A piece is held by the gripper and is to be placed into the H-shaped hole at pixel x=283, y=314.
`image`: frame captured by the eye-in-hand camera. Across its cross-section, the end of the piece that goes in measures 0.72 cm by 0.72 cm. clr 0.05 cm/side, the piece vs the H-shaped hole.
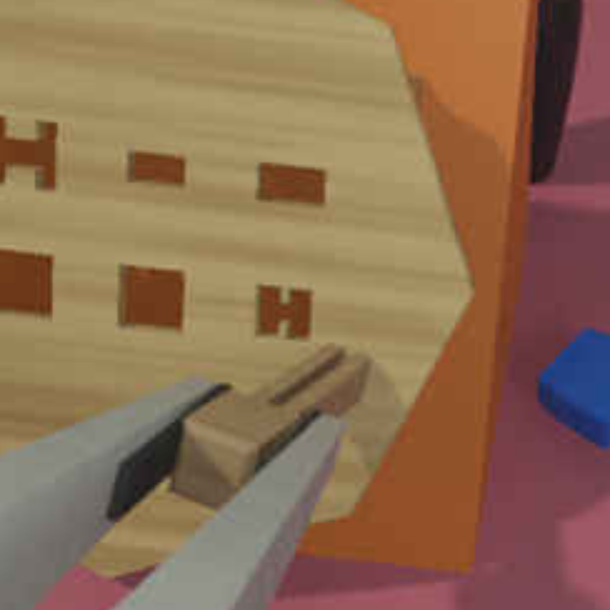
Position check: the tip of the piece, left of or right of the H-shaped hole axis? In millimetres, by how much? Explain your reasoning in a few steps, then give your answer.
Tip at [345, 371], H-shaped hole at [283, 314]
Gap along the axis ≈ 0.8 mm
Pushed straight in, it lands at [346, 370]
Its miss has a component of 61.0 px right
Scale that way ≈ 6.54 px/mm
Offset = 61.0 / 6.54 = 9.3 mm
=> right, 9.3 mm

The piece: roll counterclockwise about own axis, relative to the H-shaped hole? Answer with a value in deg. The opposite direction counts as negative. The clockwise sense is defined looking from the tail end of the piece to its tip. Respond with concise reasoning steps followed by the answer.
Across its tip, its midline runs from [324, 363] to [367, 379]
Matched to the H-shaped hole, that would run from [323, 367] to [368, 375]
So it's rolled about 10° clockwise
=> -10

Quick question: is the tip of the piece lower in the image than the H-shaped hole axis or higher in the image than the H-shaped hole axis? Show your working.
Tip at [345, 371], H-shaped hole at [283, 314]
Gap along the axis ≈ 0.8 mm
Pushed straight in, it lands at [346, 370]
Its miss has a component of 54.9 px down in the image
Scale that way ≈ 6.31 px/mm
Offset = 54.9 / 6.31 = 8.7 mm
=> lower

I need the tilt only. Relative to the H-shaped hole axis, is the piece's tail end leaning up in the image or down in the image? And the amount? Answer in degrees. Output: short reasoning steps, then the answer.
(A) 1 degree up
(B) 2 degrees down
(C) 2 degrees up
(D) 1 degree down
Tip at [345, 371]
30 mm back along its center line: [258, 435]
If it were straight, that would be at [295, 443]
The difference has a component of 6.6 px up in the image
At about 7.28 px/mm, that's 6.6 / 7.28 = 0.9 mm
Its tail end leans asin(0.9 / 30) = 2° that way, so its tip points down in the image
=> C

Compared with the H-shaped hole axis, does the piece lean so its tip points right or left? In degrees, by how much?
right, 9 degrees

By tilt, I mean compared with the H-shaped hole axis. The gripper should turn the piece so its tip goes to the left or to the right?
So the tip goes to the left.

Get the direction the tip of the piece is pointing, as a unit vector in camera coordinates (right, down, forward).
[0.18, -0.18, 0.97]

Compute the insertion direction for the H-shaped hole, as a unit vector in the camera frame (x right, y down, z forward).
[0.01, -0.21, 0.98]

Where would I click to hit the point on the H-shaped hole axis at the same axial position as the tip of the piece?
[281, 316]
